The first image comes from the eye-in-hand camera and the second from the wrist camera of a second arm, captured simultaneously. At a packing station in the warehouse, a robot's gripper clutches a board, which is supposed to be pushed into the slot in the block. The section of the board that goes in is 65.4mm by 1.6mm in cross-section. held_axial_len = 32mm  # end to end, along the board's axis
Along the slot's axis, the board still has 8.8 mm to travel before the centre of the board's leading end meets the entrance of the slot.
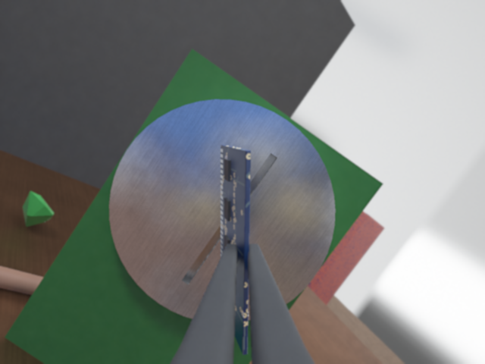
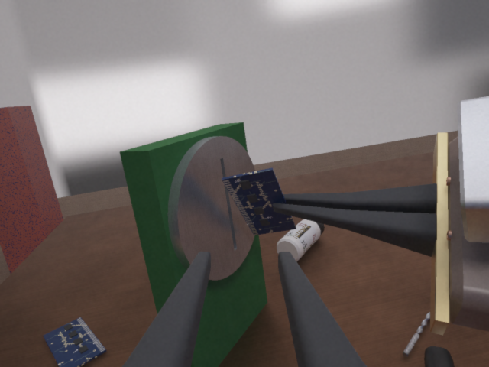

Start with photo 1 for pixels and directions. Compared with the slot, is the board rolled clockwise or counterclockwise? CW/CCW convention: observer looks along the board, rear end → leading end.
Counterclockwise
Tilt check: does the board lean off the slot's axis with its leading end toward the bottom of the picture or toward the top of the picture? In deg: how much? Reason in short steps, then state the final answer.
Leading end at x=222, y=227
30 mm back along its center line: x=244, y=255
If it were straight, that would be at x=213, y=249
The difference has a component of 7.5 px toward the bottom of the picture
At about 3.17 px/mm, that's 7.5 / 3.17 = 2.4 mm
Its rear end leans asin(2.4 / 30) = 5° that way, so its leading end points toward the top of the picture
=> Up, 5°
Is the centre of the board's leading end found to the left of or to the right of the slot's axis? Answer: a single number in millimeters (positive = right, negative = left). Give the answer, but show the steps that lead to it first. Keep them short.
Leading end at x=222, y=227, slot at x=228, y=220
Gap along the axis ≈ 8.8 mm
Pushed straight in, it lands at x=224, y=222
Its miss has a component of 4.4 px left
Scale that way ≈ 2.33 px/mm
Offset = 4.4 / 2.33 = 1.9 mm
=> -1.9
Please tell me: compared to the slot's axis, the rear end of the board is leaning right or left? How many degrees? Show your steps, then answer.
Leading end at x=222, y=227
30 mm back along its center line: x=244, y=255
If it were straight, that would be at x=213, y=249
The difference has a component of 31.0 px right
At about 3.24 px/mm, that's 31.0 / 3.24 = 9.6 mm
Its rear end leans asin(9.6 / 30) = 19° that way, so its leading end points left
=> Right, 19°
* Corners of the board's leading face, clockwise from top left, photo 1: x=220, y=148, x=224, y=148, x=224, y=299, x=220, y=300
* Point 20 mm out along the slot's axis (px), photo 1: x=224, y=231
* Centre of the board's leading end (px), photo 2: x=239, y=209
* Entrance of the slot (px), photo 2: x=228, y=205
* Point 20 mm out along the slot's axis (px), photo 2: x=254, y=207
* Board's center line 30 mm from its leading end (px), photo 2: x=282, y=202
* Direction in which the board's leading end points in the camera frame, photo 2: [-0.95, 0.18, 0.26]
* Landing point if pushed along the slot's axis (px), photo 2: x=228, y=208
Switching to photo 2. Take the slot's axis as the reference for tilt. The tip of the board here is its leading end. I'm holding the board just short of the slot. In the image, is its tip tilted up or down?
Down
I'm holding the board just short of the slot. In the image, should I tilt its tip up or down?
Up
